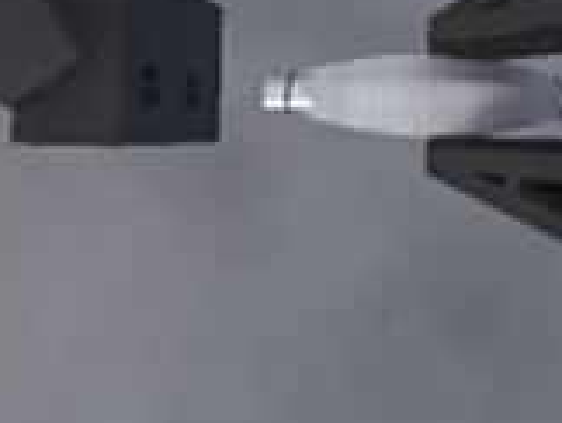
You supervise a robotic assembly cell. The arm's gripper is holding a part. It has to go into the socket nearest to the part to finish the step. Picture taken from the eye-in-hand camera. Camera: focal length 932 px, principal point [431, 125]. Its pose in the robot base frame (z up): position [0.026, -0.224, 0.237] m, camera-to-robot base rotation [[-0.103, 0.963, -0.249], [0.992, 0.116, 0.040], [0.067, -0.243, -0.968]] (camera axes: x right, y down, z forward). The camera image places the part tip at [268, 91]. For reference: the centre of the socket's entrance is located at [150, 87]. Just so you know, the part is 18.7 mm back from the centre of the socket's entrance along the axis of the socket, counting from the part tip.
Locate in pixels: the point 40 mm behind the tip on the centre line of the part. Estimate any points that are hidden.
[527, 97]
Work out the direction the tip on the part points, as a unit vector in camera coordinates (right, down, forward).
[-1.00, -0.02, 0.04]
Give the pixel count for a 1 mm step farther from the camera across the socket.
2.2
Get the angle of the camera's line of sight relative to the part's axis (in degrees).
78 deg
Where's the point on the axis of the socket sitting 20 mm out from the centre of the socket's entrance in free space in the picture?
[277, 90]
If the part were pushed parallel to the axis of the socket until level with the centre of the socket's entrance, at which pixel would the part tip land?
[149, 89]
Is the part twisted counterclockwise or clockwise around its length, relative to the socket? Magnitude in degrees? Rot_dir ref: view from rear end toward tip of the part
Hard to tell from this view: somewhere between 18 deg counterclockwise and 48 deg counterclockwise. I'd look again from closer, or from another side.
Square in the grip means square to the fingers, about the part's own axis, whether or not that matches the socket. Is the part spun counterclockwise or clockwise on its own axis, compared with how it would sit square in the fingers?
counterclockwise
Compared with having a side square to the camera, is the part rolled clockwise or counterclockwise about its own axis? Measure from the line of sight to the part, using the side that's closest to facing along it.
counterclockwise
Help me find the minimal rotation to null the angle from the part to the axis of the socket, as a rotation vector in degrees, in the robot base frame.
[0, 0, 0]
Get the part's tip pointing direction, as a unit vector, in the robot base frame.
[0.07, -0.99, -0.10]
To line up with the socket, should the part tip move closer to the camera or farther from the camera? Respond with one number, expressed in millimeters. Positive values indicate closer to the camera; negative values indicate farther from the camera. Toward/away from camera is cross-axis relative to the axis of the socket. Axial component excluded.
-0.5
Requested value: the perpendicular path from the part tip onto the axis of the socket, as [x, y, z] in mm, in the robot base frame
[-0.4, 0.0, -0.4]
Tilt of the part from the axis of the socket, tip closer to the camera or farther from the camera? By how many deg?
0 deg
